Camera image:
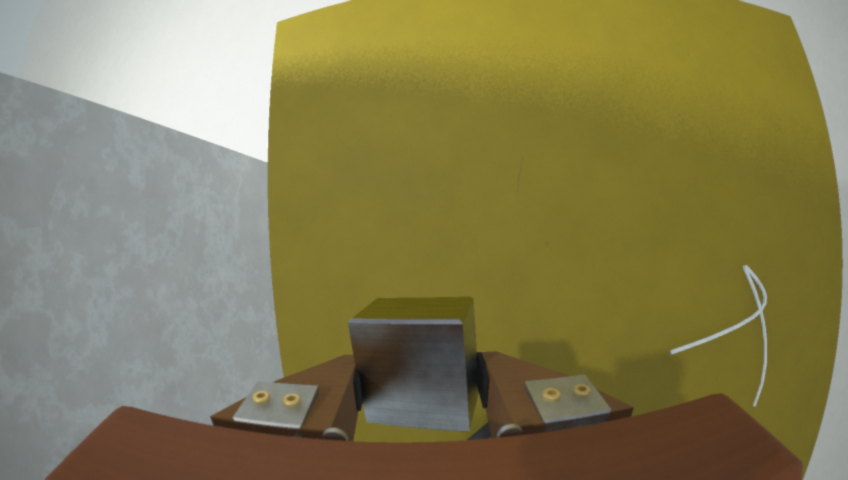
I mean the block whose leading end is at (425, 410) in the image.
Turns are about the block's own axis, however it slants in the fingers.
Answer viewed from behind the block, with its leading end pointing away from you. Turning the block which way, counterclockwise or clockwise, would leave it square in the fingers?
counterclockwise
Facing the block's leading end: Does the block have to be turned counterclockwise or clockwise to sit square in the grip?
clockwise
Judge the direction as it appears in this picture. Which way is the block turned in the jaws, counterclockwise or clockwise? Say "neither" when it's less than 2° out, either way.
clockwise
